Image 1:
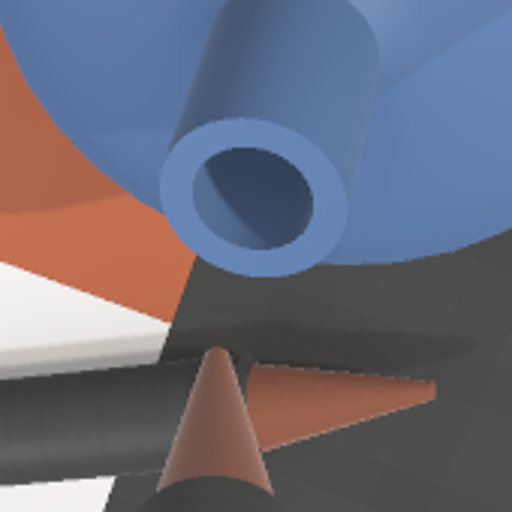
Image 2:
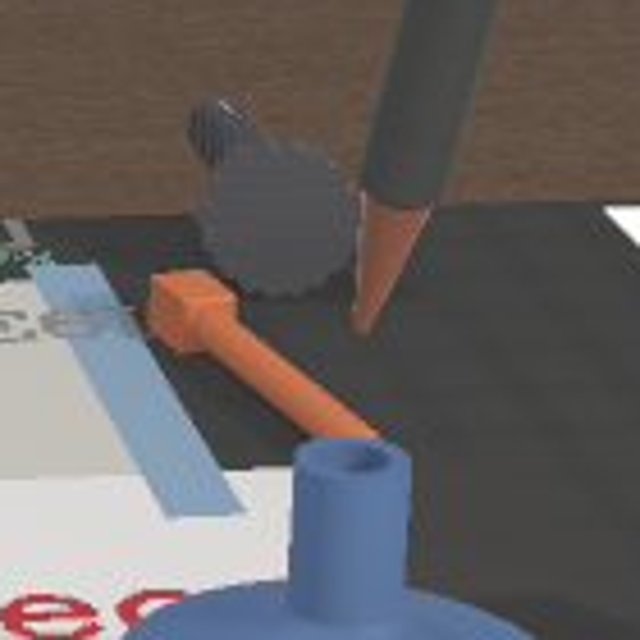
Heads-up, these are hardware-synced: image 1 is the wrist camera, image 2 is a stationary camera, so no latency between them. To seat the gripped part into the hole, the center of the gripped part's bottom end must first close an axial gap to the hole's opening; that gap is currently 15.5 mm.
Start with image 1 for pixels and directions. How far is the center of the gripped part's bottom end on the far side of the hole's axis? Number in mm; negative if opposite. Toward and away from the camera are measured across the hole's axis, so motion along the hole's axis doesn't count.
0

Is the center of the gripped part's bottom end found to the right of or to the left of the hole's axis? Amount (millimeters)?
right, 1 mm

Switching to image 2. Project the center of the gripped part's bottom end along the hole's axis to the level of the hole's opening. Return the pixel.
(352, 460)

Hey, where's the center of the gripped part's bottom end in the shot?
(360, 329)

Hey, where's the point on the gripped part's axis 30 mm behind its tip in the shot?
(428, 83)

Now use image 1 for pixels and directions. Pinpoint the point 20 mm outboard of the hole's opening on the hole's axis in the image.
(195, 400)

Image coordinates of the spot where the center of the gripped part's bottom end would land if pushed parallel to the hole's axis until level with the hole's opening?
(259, 205)

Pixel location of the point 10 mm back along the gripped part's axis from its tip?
(215, 461)

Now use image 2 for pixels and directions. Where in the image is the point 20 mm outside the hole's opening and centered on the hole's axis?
(364, 289)

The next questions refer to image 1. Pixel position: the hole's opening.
(252, 199)

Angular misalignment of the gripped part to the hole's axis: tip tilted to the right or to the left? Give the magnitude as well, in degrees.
left, 8.6 degrees

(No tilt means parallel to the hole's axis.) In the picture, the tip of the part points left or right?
left

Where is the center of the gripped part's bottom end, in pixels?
(216, 357)

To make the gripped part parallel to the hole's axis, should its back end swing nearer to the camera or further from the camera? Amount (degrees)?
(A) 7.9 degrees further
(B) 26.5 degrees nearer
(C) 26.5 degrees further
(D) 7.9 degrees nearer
A

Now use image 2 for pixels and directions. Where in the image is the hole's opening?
(353, 458)

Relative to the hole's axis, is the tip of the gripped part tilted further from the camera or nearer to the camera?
further

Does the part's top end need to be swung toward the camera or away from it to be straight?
The top end needs to be swung away from the camera.
